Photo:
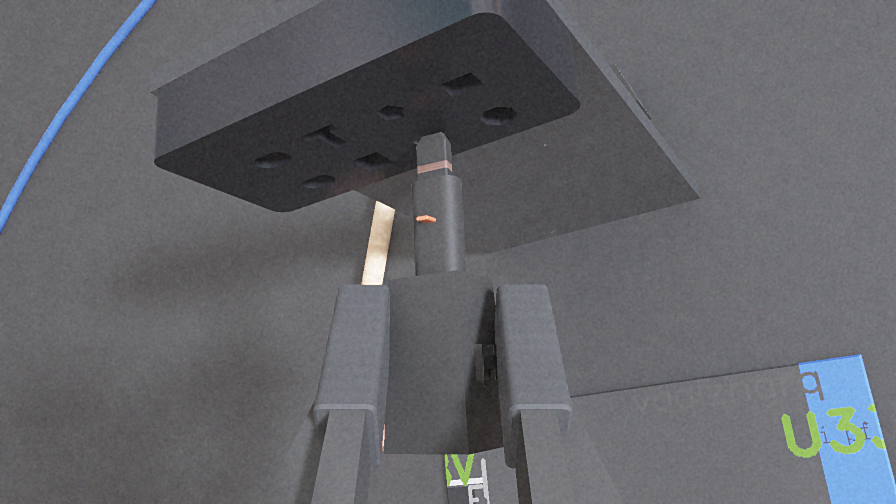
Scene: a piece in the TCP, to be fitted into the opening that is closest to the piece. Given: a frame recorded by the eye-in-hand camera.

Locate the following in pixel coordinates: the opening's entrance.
(432, 140)

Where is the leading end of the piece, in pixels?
(434, 136)

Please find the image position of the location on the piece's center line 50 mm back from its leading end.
(446, 396)

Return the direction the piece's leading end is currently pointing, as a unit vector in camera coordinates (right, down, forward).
[-0.05, -0.98, 0.17]

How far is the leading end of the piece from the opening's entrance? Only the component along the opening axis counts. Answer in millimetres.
1 mm

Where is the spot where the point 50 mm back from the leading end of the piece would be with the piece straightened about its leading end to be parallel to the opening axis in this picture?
(455, 393)

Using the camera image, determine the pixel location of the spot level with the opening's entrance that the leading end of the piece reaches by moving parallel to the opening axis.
(434, 133)

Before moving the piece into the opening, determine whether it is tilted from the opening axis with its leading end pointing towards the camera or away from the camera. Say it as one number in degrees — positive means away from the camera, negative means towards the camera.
-8

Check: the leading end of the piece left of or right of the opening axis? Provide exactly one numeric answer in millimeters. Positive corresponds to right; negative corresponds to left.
0

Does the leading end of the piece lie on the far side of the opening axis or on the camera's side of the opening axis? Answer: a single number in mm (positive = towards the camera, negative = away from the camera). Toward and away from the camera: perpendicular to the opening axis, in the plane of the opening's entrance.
3

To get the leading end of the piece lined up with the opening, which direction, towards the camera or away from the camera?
away

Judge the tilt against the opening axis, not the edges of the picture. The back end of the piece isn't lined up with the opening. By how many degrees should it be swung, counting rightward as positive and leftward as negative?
+2°

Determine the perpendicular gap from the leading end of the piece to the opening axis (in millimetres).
3 mm
